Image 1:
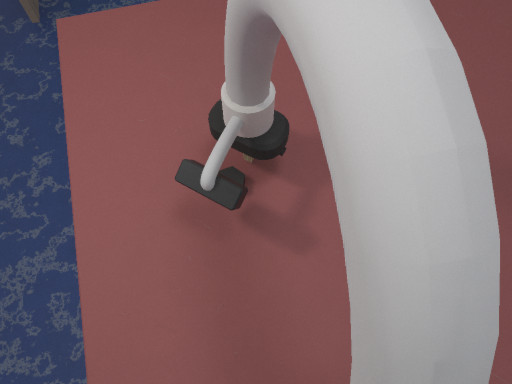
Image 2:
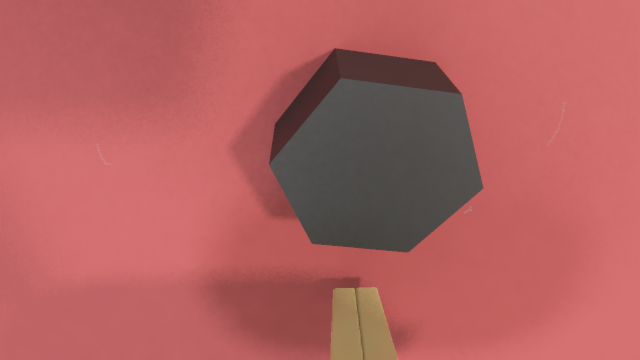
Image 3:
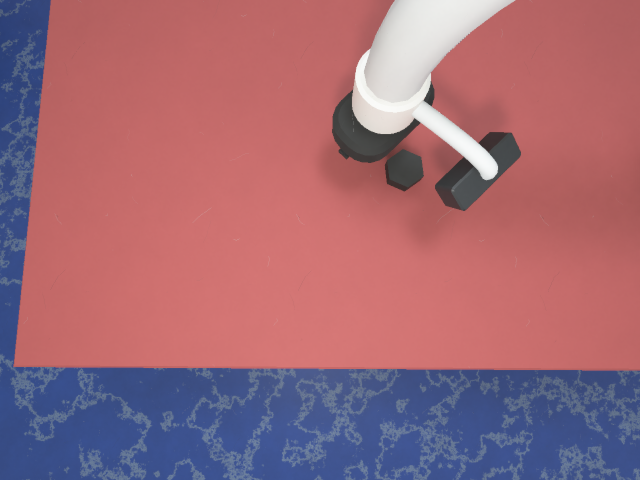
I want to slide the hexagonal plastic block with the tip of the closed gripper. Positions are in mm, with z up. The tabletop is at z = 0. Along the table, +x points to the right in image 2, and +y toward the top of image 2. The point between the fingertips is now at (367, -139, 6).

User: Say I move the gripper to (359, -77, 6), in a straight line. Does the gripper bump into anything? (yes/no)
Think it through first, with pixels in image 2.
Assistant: Path of the gripper's tip: (354, 301) to (324, 64)
Height above the table: 6 mm to 6 mm
After 24 mm, a finger hits the hexagonal plastic block at (378, 247).
Answer: yes

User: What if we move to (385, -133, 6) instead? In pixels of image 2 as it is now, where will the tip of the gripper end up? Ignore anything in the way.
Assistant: (425, 285)

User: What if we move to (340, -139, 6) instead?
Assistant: (248, 303)

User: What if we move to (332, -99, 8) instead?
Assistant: (189, 177)
